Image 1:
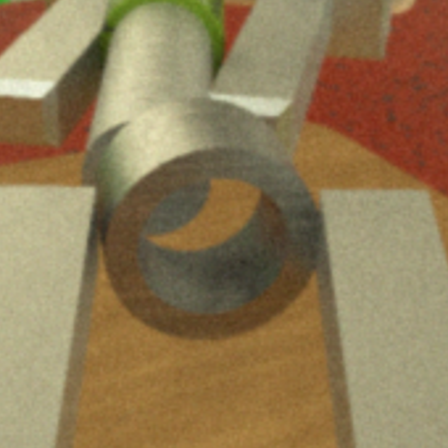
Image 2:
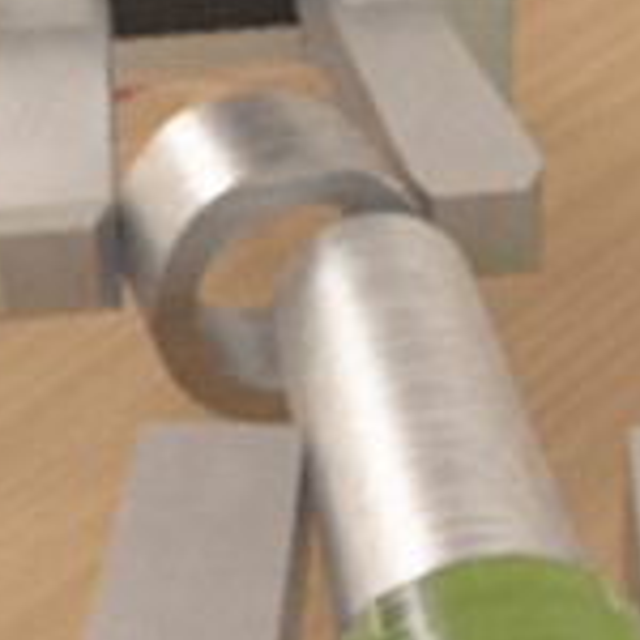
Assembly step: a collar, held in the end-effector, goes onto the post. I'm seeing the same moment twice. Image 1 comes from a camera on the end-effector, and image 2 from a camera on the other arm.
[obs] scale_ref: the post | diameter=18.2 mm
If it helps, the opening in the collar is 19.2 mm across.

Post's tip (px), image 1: (145, 179)
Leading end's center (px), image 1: (192, 189)
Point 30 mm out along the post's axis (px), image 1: (132, 292)
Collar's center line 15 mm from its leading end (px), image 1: (211, 242)
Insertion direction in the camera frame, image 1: [0.08, -0.44, 0.89]
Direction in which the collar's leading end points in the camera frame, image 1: [-0.10, -0.43, 0.90]
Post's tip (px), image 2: (373, 304)
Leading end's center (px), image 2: (298, 299)
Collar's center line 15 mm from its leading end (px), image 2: (255, 228)
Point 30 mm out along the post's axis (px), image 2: (332, 163)
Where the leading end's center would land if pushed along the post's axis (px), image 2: (301, 313)
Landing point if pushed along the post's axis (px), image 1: (192, 181)

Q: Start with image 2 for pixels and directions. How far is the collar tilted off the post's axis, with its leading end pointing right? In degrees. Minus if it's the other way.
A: +9.9

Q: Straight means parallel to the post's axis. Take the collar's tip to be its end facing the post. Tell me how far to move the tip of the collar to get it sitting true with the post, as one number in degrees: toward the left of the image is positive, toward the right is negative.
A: 9.9°

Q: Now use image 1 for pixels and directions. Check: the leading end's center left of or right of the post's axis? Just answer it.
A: Right

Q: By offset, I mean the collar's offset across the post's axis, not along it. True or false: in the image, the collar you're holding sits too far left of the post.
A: False

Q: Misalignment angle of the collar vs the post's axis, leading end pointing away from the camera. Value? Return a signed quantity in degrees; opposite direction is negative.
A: +1.0
